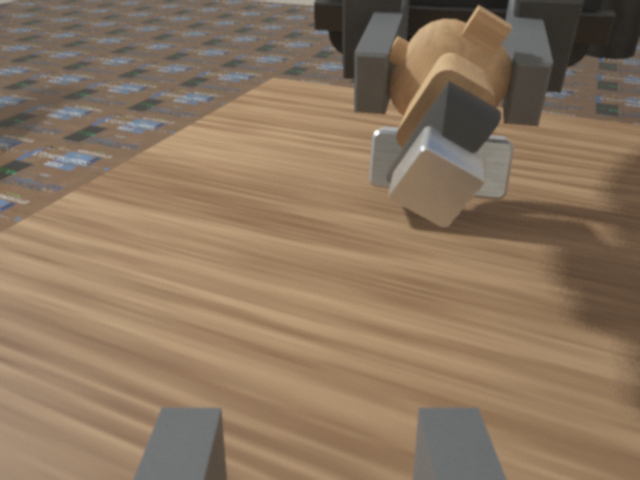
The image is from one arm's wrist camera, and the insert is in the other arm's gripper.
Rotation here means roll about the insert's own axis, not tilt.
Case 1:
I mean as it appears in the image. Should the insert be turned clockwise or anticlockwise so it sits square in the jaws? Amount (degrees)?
anticlockwise, 27°
